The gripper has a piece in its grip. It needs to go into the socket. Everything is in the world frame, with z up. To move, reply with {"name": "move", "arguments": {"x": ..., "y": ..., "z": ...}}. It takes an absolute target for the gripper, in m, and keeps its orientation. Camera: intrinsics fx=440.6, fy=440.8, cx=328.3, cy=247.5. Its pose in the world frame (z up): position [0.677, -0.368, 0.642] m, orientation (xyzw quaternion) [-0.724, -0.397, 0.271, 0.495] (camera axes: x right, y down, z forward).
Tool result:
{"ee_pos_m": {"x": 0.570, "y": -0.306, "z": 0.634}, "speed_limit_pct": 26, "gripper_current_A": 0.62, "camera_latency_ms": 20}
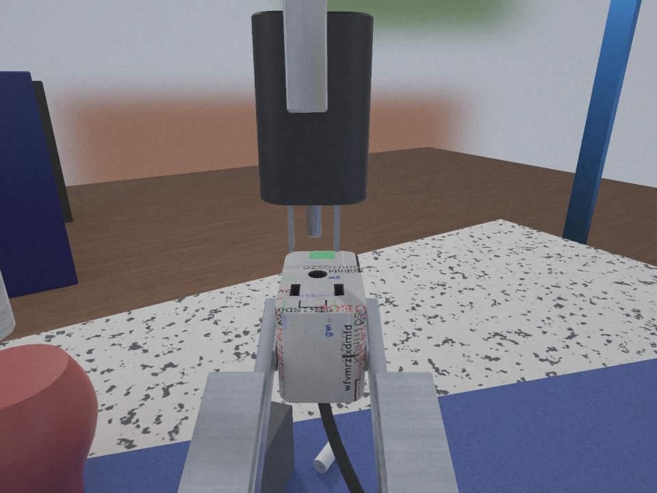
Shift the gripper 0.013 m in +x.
{"name": "move", "arguments": {"x": 0.583, "y": -0.306, "z": 0.634}}
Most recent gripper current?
0.62 A
